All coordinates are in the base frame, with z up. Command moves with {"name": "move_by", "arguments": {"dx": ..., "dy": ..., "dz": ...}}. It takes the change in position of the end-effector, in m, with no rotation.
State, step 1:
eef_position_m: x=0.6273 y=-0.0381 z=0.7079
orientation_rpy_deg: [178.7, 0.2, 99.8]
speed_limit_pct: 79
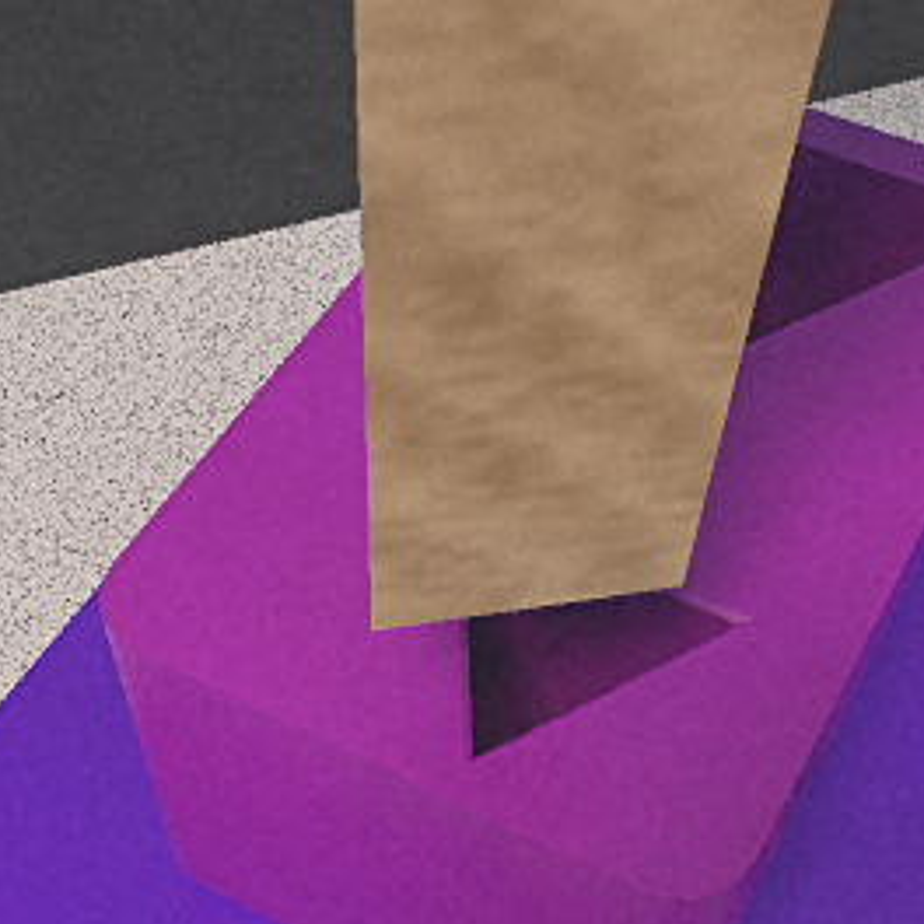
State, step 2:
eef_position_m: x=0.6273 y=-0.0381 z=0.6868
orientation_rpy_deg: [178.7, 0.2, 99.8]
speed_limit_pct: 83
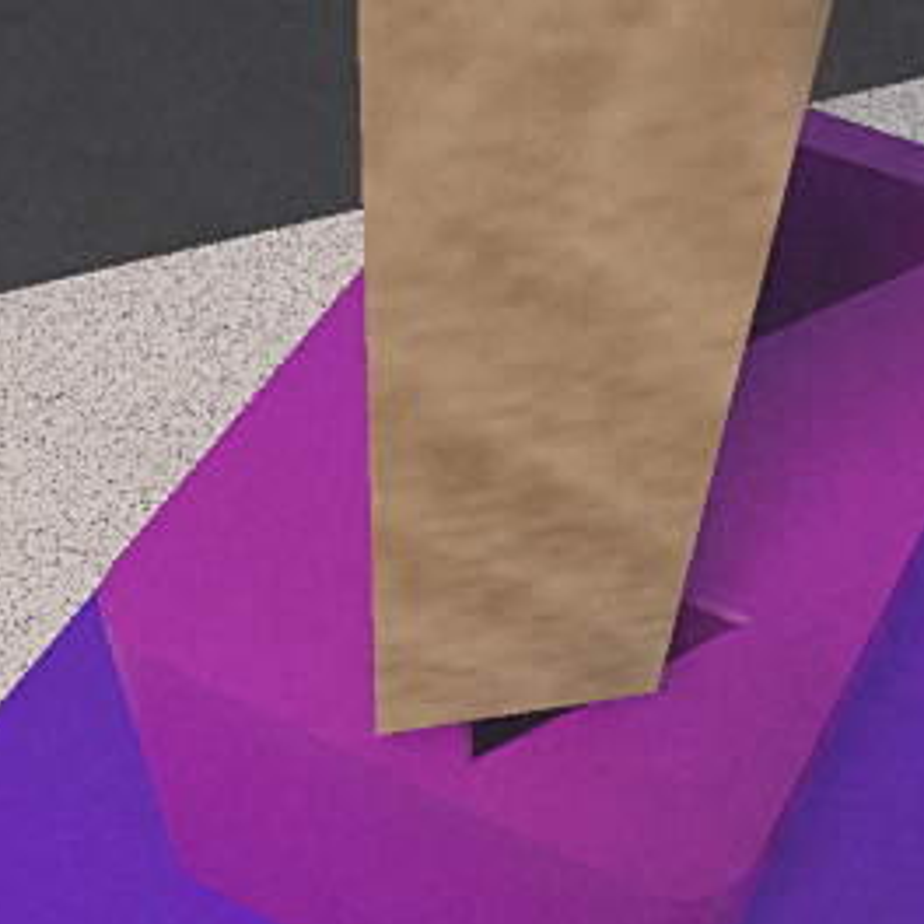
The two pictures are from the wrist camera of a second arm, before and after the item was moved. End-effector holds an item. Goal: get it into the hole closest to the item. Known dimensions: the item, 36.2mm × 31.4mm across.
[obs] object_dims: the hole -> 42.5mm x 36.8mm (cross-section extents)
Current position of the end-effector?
x=0.6273 y=-0.0381 z=0.6868

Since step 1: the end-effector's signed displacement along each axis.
x=0.0000 y=0.0000 z=-0.0211
